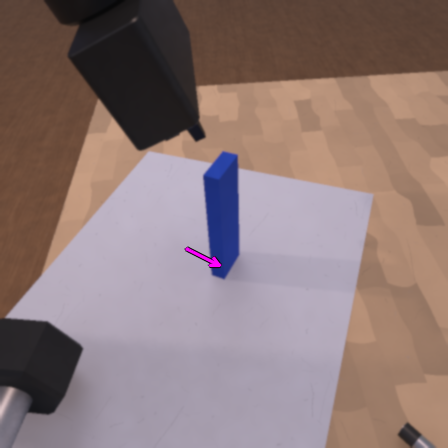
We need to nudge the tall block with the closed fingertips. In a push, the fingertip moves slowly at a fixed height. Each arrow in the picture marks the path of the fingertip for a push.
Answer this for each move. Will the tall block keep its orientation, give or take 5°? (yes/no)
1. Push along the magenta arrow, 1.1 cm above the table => no
